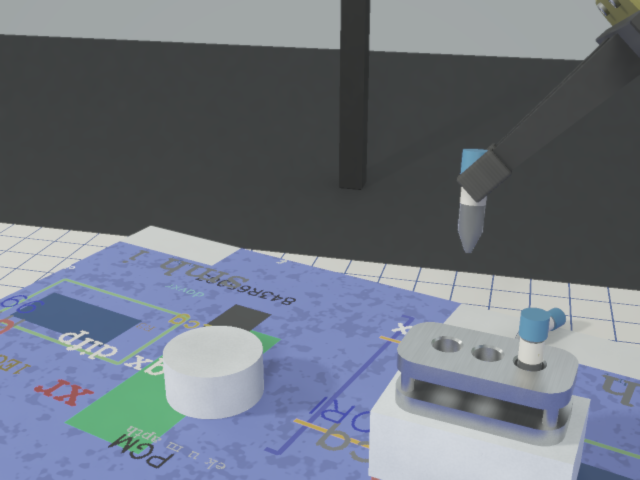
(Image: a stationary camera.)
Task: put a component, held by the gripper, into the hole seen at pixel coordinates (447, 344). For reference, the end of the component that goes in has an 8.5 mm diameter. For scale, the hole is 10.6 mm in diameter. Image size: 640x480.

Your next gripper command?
Swing the component's upper end 11° to the near side, pivoting on its bottom. Move the component 0.0049 m left and 0.0095 m to the far side. Then push it straight in.
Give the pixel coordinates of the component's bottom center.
(467, 252)
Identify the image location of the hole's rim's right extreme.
(461, 345)
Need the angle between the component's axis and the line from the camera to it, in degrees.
78
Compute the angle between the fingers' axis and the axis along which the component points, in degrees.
43
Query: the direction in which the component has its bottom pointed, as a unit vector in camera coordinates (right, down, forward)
[-0.06, 0.97, 0.22]
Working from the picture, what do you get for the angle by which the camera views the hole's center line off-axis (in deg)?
60
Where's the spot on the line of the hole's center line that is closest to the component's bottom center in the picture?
(454, 240)
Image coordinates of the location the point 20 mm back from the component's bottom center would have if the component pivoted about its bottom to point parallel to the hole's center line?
(472, 197)
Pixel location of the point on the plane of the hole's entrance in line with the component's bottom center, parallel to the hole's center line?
(459, 358)
